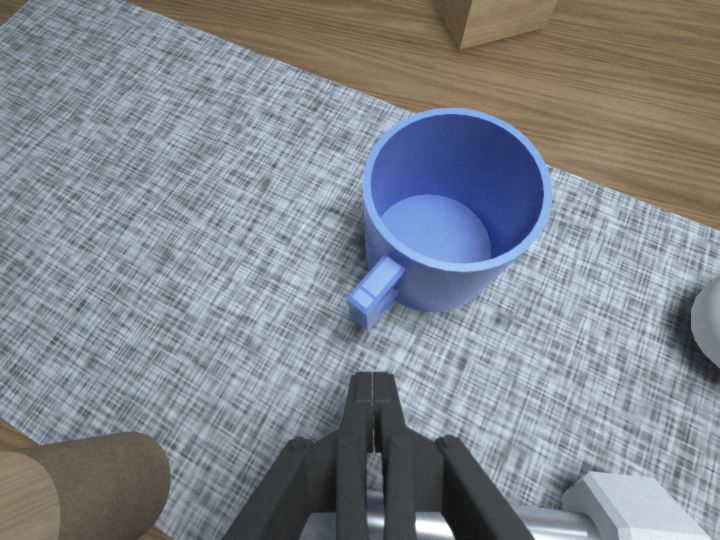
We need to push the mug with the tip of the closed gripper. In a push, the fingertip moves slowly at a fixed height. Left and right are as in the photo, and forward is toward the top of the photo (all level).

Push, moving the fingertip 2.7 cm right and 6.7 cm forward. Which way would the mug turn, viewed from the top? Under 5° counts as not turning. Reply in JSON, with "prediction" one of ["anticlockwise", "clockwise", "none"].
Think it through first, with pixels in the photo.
The push goes from (372, 395) to (428, 246).
In the photo, it goes mostly up.
The center of mass is at (432, 234). Projected to the push's height, it's at (440, 213).
The push's line passes through the center of mass.
Pushing up, through the center of mass, slides it with almost no turn.
Answer: {"prediction": "none"}
